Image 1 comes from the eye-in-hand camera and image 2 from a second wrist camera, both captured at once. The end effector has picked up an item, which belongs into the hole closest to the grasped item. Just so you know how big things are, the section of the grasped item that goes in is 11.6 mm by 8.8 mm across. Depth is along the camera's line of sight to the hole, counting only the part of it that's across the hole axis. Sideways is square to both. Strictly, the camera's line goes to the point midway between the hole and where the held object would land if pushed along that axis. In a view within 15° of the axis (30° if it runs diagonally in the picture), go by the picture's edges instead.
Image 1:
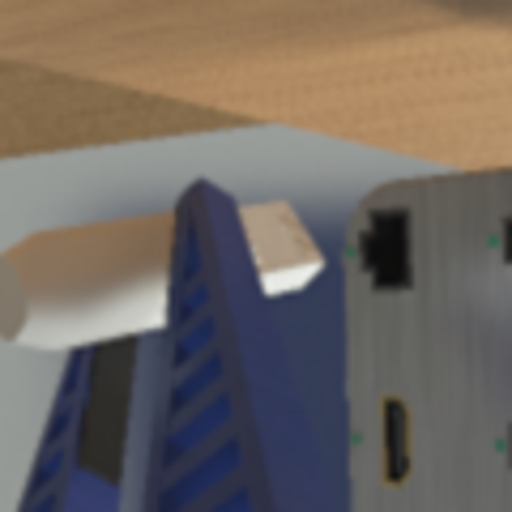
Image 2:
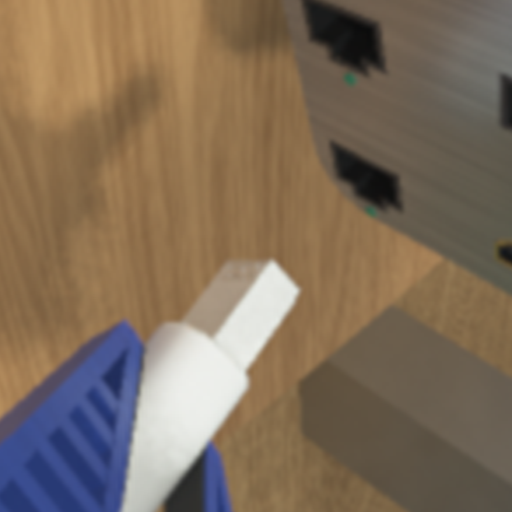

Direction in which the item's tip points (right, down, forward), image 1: [0.72, -0.11, 0.68]
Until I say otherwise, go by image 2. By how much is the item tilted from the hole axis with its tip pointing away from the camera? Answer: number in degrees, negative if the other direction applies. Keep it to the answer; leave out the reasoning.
+3
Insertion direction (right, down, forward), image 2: [0.71, -0.62, 0.32]
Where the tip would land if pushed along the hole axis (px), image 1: [389, 246]
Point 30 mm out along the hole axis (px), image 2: [236, 304]
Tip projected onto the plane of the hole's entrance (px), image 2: [363, 176]
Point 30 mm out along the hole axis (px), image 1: [267, 246]
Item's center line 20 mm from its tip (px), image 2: [185, 380]
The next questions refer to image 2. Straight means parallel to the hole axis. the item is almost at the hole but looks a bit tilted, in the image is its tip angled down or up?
its tip is angled up.
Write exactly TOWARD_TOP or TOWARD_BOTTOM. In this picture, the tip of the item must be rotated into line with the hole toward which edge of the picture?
TOWARD_BOTTOM
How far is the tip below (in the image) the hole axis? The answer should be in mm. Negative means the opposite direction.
0
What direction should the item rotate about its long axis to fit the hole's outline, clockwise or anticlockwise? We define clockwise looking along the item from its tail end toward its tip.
Clockwise
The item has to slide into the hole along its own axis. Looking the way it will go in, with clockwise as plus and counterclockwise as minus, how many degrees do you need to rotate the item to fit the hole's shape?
+33°
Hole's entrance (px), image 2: [366, 176]
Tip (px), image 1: [295, 243]
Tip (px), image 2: [263, 274]
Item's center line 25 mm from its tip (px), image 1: [169, 267]
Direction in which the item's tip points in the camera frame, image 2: [0.59, -0.71, 0.38]
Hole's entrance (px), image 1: [390, 249]
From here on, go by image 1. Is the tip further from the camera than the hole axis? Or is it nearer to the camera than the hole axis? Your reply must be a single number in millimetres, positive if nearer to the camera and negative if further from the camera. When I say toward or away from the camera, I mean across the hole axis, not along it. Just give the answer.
0
